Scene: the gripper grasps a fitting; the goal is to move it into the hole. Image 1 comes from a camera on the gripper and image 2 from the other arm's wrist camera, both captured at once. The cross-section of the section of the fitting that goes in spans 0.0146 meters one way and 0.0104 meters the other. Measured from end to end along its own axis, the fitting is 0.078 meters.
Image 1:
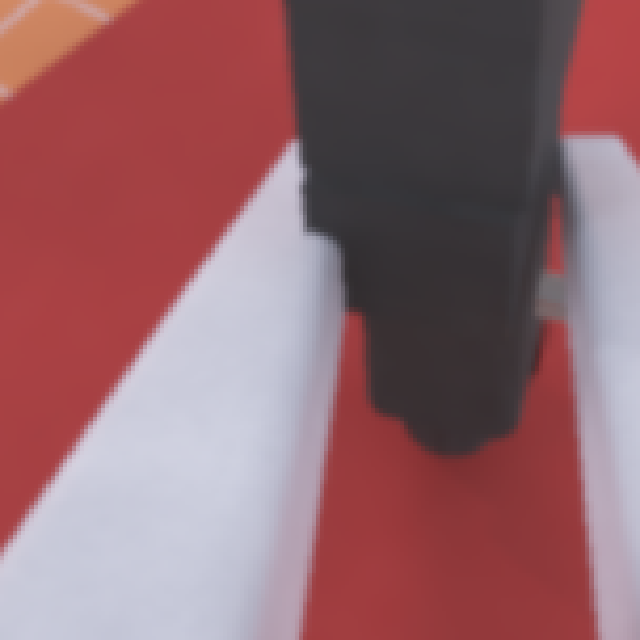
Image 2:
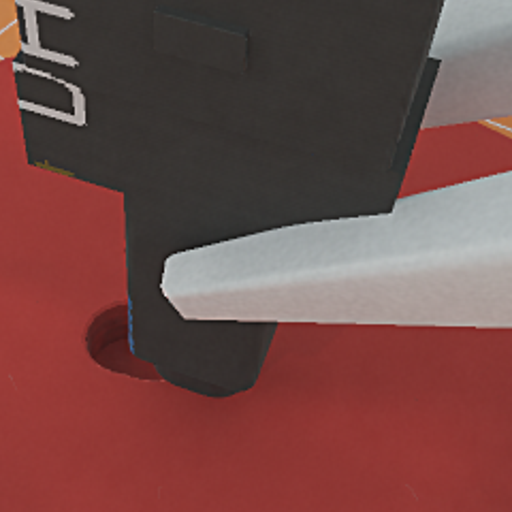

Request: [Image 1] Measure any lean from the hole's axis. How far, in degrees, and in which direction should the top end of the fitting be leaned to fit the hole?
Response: 5° to the right
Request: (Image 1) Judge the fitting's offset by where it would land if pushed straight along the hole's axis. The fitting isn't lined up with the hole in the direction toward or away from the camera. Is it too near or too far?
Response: Too near
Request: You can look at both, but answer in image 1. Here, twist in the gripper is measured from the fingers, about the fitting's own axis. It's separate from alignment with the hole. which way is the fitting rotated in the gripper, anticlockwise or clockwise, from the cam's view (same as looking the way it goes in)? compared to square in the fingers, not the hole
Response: clockwise
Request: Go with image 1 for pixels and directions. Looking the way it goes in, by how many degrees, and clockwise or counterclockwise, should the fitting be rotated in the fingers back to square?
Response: It should be rotated 12° counterclockwise back to square.
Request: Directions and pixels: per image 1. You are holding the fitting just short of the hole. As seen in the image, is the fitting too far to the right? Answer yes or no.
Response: No
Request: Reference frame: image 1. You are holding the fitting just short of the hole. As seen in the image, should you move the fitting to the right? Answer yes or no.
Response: Yes
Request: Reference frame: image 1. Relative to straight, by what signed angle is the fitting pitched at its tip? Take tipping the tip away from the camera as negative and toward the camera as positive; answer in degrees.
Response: -5°
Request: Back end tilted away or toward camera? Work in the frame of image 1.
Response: toward
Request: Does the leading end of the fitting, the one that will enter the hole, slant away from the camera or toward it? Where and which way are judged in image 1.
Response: away
